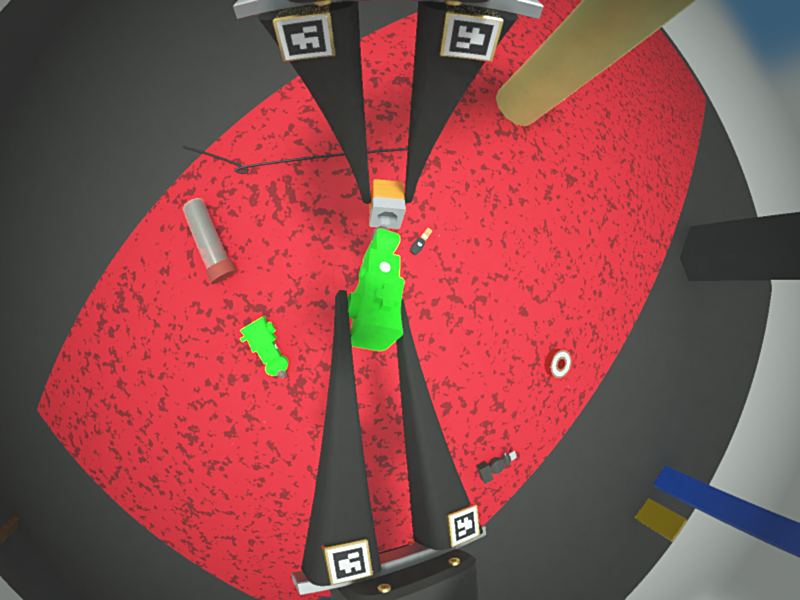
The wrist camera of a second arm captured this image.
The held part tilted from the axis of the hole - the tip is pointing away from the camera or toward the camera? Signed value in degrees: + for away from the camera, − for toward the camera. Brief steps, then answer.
Tip at [382, 229]
50 mm back along its center line: [376, 308]
If it were straight, that would be at [384, 312]
The difference has a component of 3.2 px toward the camera
At about 0.82 px/mm, that's 3.2 / 0.82 = 3.9 mm
Its rear end leans asin(3.9 / 50) = 4° that way, so its tip points away from the camera
Answer: +4

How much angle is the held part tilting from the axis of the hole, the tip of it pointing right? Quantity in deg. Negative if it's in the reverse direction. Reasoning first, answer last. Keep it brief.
Tip at [382, 229]
50 mm back along its center line: [376, 308]
If it were straight, that would be at [384, 312]
The difference has a component of 8.5 px left
At about 2.09 px/mm, that's 8.5 / 2.09 = 4.1 mm
Its rear end leans asin(4.1 / 50) = 5° that way, so its tip points right
Answer: +5

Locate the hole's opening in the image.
[387, 218]

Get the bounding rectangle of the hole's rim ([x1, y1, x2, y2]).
[376, 211, 397, 224]

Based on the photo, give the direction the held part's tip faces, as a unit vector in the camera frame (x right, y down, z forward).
[0.04, -0.87, 0.48]

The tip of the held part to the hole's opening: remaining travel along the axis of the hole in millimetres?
8.5 mm

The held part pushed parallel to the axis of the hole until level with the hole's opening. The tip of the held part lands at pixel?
[382, 217]
